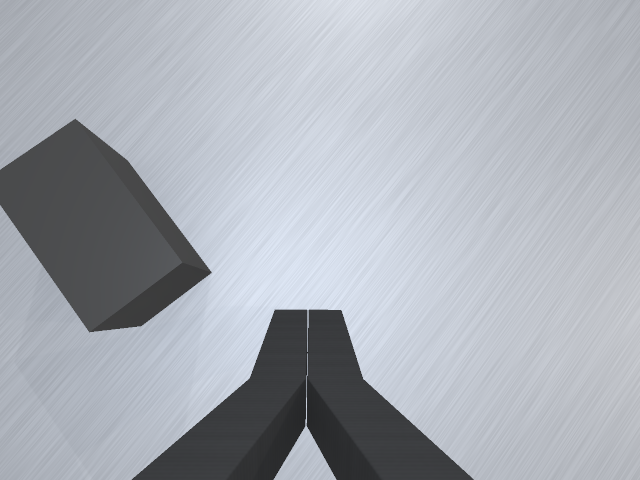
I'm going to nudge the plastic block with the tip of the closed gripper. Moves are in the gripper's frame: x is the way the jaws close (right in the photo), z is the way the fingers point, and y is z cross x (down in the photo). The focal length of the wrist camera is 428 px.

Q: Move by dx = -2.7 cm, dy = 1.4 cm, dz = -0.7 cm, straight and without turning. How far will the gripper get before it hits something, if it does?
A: All the way

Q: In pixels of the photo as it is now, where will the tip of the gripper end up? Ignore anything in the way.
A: [187, 399]

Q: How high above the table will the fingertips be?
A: 0.9 cm
